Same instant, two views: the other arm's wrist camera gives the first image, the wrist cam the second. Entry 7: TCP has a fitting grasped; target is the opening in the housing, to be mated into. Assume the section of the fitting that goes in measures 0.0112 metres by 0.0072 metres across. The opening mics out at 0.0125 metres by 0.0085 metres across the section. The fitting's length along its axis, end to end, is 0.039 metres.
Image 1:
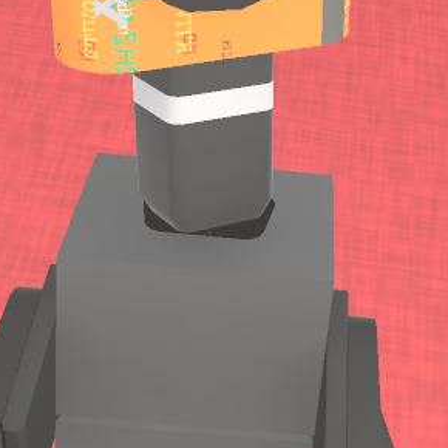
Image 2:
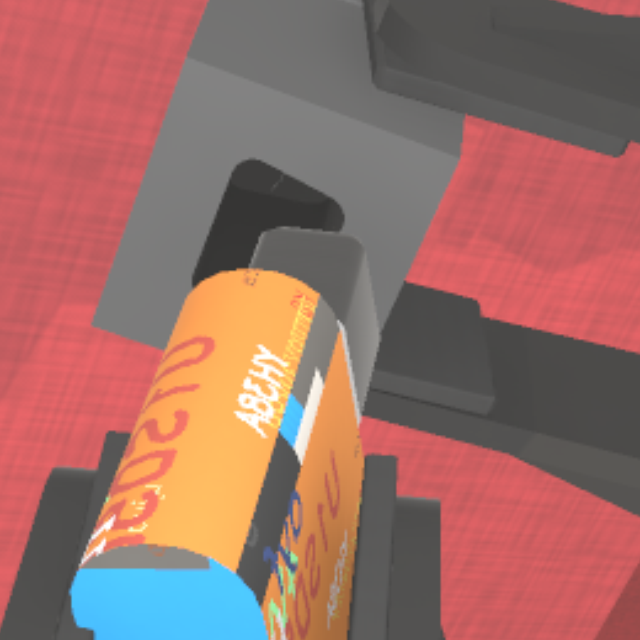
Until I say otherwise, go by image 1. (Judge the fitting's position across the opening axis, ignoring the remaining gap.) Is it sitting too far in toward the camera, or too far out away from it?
Too far in toward the camera

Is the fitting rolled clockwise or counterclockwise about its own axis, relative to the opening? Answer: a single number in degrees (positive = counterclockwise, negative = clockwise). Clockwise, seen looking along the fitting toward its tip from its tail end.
27

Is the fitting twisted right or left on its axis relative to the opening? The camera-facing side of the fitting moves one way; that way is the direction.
right

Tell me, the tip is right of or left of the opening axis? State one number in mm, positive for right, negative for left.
0.3

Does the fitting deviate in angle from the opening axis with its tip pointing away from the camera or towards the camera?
towards

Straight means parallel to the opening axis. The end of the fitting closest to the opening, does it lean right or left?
It leans right.
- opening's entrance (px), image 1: (206, 212)
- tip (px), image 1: (210, 211)
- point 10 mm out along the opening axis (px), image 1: (214, 114)
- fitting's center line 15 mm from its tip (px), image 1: (207, 50)
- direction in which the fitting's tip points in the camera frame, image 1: [-0.03, 0.91, 0.41]
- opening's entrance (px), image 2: (269, 244)
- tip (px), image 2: (326, 280)
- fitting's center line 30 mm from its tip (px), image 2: (231, 595)
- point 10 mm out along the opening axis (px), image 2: (248, 325)
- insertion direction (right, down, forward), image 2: [0.05, -0.52, 0.85]
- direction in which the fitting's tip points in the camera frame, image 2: [0.12, -0.57, 0.82]
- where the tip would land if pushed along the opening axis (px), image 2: (330, 260)
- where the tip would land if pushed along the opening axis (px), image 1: (208, 237)
